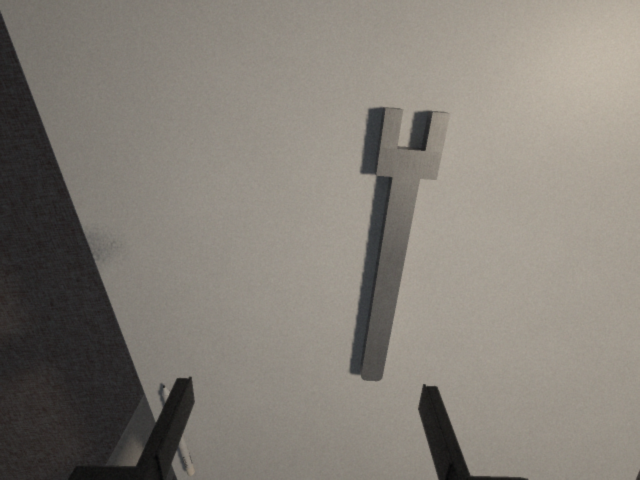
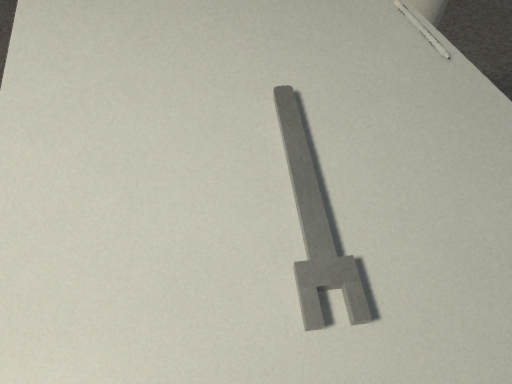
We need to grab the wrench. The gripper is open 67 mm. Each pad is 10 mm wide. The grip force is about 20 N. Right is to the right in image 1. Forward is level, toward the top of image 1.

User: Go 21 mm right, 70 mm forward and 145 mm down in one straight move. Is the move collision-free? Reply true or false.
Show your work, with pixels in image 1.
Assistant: Path of the gripper's tip: (307, 392) to (350, 103)
Height above the table: 184 mm to 39 mm
Nothing is in the way.
Answer: true
